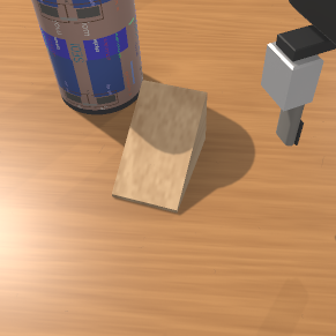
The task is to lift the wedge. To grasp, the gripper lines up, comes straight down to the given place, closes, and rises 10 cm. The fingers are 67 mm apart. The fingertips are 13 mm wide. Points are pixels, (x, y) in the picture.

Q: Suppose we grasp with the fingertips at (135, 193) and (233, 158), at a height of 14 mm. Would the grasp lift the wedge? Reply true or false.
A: false
